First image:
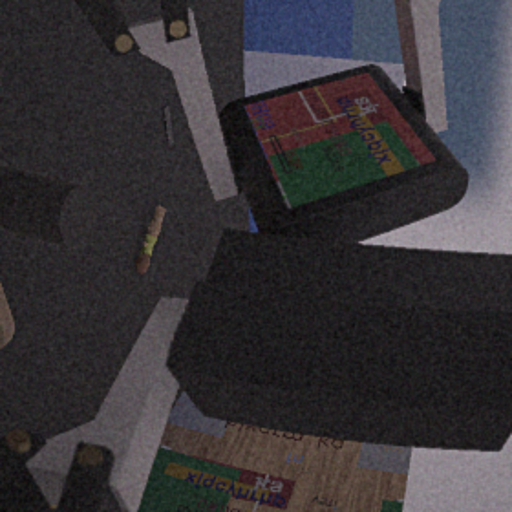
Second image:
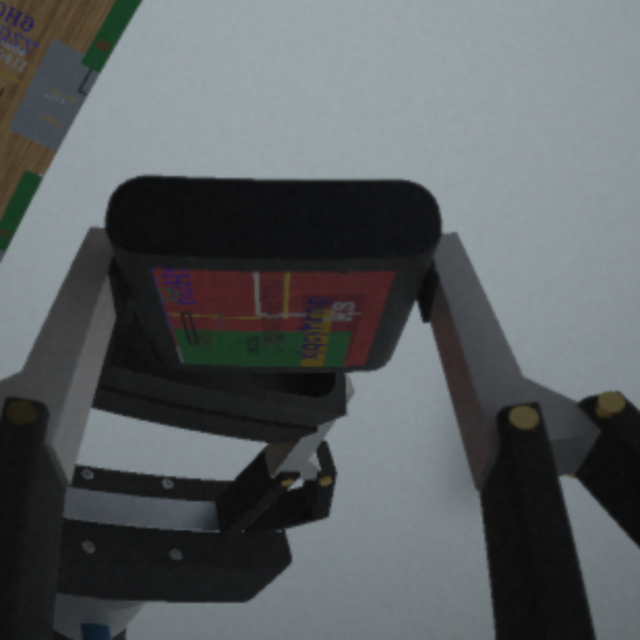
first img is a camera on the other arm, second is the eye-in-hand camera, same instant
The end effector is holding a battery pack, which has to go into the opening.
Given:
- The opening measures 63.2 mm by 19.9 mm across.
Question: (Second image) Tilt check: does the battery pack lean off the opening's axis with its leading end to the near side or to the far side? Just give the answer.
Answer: far side

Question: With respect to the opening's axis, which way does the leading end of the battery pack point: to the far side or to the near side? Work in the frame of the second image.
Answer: far side

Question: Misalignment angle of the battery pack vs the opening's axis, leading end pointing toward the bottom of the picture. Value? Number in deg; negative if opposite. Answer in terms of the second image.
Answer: 20

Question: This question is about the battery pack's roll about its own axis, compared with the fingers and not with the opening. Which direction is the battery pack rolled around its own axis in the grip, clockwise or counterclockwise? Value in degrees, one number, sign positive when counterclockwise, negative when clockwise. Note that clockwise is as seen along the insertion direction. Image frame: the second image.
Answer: 0

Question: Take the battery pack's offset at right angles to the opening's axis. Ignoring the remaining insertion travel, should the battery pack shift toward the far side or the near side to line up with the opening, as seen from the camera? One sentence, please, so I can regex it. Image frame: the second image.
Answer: It should shift toward the far side.

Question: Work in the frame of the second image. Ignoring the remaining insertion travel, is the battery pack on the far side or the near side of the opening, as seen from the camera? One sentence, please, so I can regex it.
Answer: It is on the near side.

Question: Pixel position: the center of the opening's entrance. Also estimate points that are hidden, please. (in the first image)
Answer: (366, 275)

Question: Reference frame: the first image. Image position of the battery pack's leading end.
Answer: (373, 217)

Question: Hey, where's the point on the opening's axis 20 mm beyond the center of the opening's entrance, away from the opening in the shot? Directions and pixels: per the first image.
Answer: (375, 216)

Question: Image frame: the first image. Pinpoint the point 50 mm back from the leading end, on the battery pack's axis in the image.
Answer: (312, 114)

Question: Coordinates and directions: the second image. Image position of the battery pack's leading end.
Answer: (272, 342)

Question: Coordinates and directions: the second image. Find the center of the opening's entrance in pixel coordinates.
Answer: (241, 350)

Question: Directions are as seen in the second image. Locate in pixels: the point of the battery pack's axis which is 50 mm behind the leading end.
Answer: (273, 239)

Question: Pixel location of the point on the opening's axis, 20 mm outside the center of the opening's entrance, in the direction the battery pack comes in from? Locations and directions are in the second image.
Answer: (279, 327)

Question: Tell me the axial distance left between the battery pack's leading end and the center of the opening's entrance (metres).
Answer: 0.0169 m

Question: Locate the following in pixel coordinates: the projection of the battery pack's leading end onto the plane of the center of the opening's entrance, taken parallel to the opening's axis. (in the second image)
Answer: (240, 360)

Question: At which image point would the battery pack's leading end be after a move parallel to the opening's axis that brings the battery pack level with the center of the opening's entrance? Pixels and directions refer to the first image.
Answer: (365, 268)
